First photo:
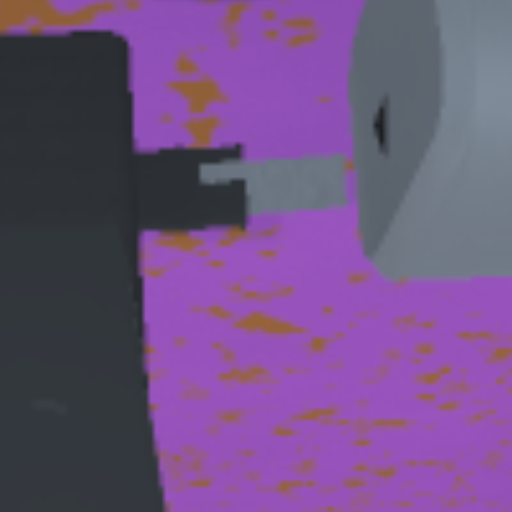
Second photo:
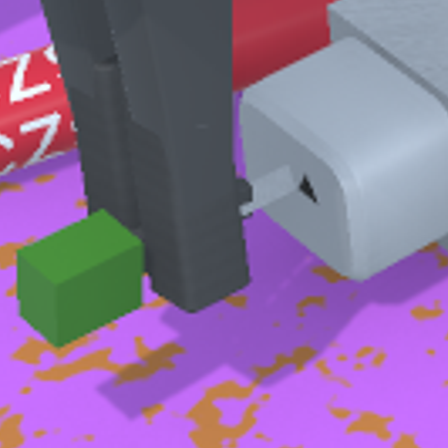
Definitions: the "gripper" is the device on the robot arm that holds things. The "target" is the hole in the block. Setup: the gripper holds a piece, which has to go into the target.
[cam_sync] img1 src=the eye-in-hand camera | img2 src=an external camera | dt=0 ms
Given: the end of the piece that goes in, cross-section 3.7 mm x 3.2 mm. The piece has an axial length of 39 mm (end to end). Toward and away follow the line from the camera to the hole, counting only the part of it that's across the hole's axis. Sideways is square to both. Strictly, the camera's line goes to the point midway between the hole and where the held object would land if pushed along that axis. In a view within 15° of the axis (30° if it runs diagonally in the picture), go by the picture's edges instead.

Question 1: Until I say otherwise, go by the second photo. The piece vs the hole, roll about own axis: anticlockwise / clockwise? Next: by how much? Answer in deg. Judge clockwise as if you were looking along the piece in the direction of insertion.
Unclear from this view: probably between 28.0° clockwise and 1.0° anticlockwise. I'd look again from closer, or from another side.
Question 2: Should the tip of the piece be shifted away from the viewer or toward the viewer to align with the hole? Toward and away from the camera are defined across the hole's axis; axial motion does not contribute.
away
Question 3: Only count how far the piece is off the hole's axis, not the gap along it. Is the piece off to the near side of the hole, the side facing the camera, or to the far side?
near
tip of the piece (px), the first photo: (343, 178)
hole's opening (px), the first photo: (381, 124)
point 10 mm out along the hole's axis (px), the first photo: (238, 122)
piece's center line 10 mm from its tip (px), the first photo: (194, 189)
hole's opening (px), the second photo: (307, 189)
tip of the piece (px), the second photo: (287, 176)
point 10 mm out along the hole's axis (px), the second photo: (244, 223)
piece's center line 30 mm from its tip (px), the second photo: (95, 271)
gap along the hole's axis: 2.9 mm
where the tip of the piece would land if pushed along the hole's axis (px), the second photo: (306, 166)
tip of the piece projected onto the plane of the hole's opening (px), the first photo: (385, 178)
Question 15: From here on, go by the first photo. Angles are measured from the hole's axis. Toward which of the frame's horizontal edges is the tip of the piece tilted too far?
Toward the top edge
